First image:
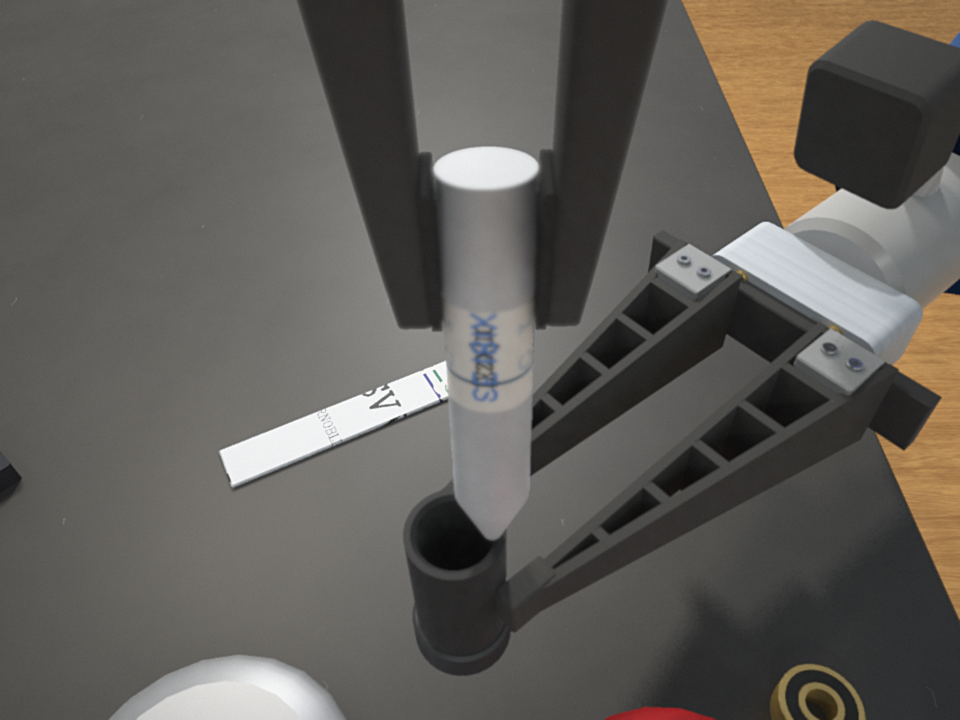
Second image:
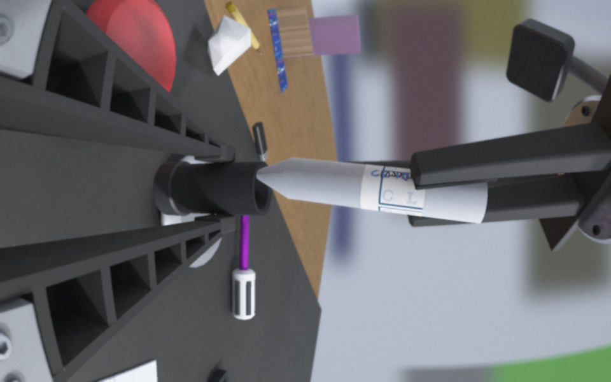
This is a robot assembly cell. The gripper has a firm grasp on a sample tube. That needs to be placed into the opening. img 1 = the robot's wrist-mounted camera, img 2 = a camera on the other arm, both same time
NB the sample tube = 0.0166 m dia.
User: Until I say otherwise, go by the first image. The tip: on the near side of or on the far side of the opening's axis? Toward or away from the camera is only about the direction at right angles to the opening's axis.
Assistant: Near side

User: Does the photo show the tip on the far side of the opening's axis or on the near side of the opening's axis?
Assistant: Near side

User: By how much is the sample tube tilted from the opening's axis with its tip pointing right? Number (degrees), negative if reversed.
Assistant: 0
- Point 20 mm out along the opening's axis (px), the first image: [450, 483]
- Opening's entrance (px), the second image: [263, 188]
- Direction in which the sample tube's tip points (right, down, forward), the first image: [0.02, 0.79, 0.61]

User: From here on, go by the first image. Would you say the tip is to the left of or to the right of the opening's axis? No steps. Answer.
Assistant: Right

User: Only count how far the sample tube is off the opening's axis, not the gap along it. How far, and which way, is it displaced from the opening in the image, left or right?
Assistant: 8.8 mm right
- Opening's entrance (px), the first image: [454, 532]
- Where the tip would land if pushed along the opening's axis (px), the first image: [492, 533]
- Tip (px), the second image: [258, 174]
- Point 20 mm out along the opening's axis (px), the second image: [307, 188]
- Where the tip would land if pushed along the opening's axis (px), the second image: [257, 174]
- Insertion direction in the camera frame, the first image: [0.02, 0.69, 0.72]
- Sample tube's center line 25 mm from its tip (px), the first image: [491, 456]
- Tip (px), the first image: [492, 532]

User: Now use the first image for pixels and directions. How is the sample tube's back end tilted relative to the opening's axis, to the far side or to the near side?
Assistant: Far side
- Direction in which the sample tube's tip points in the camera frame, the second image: [-0.94, -0.12, 0.32]
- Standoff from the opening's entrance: 0.5 mm
